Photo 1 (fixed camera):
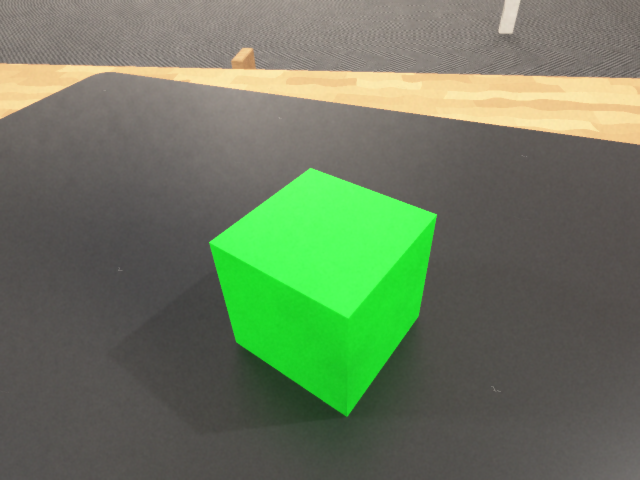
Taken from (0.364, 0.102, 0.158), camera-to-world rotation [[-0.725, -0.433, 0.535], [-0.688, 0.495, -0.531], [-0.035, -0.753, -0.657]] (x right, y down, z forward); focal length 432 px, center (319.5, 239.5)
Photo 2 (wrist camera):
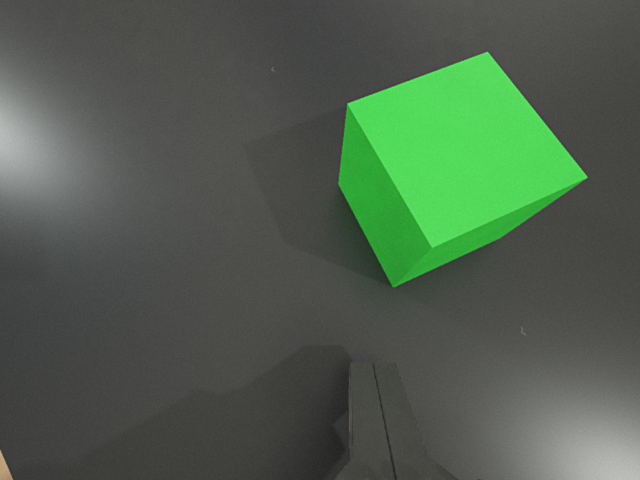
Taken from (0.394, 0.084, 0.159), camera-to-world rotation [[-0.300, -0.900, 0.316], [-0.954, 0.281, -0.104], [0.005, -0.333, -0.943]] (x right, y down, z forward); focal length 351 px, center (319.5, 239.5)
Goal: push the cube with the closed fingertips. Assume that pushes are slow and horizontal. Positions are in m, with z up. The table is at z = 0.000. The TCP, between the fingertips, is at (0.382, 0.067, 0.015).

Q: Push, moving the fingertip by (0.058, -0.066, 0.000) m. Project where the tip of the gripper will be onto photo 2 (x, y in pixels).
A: (463, 204)

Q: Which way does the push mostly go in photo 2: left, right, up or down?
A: up

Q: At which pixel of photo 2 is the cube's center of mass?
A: (435, 181)

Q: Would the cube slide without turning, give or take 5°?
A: No.
